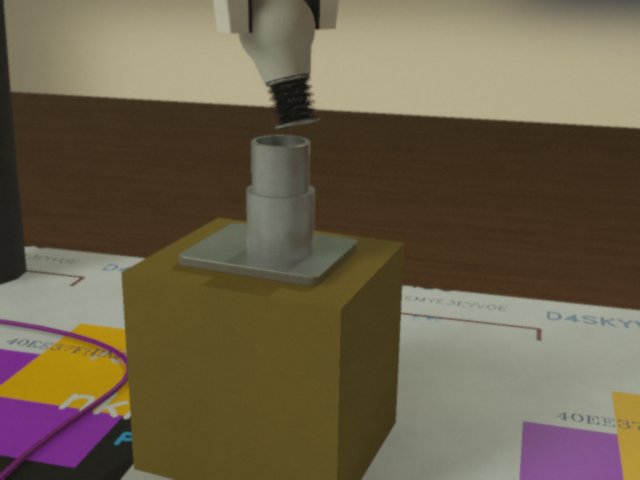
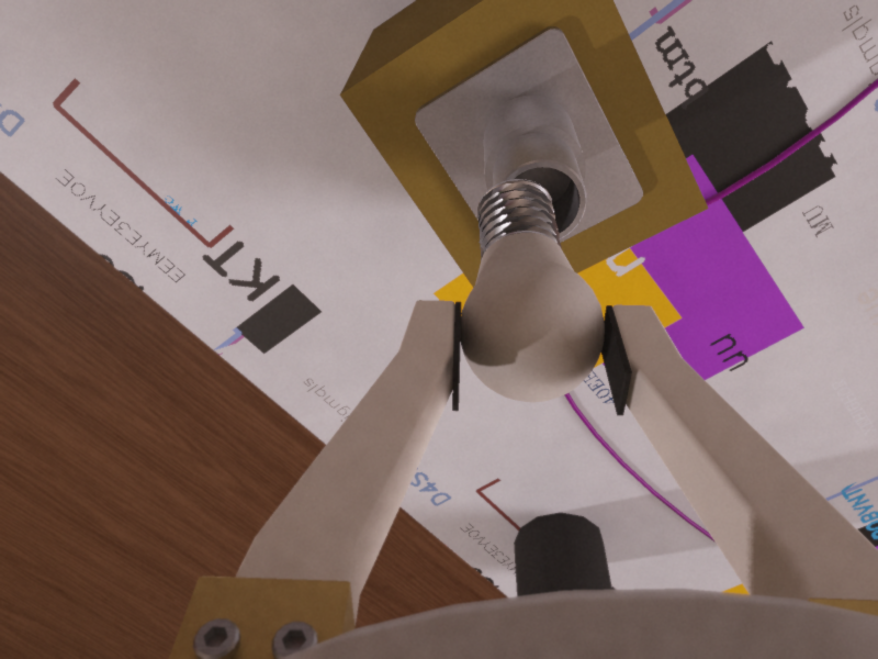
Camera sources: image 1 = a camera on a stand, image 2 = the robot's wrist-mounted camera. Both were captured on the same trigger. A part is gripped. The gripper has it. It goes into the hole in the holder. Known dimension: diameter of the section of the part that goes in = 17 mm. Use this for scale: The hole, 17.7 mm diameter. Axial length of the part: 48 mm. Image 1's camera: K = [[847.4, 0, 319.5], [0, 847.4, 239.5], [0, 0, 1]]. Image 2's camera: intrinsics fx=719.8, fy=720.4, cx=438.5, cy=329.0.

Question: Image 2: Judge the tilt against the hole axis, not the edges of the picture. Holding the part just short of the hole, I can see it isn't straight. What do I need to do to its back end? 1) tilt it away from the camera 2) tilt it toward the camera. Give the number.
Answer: 2

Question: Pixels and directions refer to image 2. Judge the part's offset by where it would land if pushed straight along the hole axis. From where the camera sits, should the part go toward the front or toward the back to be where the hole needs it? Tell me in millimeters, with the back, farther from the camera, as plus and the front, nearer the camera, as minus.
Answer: +2.9 mm

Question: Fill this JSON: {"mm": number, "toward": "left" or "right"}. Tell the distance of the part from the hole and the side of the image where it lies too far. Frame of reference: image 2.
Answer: {"mm": 5.8, "toward": "left"}

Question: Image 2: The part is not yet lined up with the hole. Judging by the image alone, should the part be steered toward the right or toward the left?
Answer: Toward the right

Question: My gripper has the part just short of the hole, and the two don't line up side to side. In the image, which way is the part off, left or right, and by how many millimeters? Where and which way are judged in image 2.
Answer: Left, 5.8 mm
